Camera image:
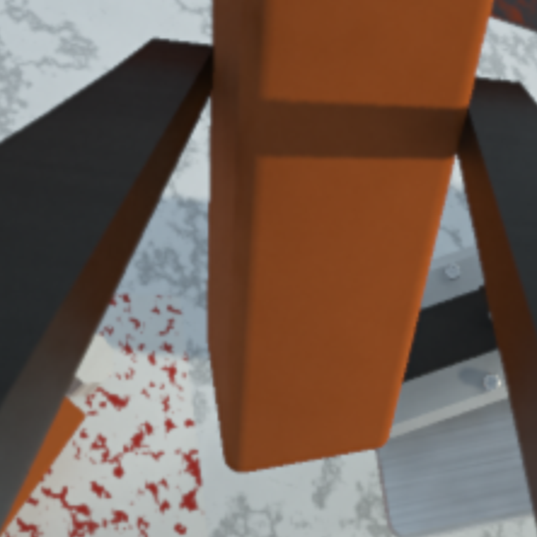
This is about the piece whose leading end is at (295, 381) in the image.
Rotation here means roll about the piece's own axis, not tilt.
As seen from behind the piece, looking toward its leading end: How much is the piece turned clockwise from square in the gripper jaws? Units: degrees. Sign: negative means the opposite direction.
-17
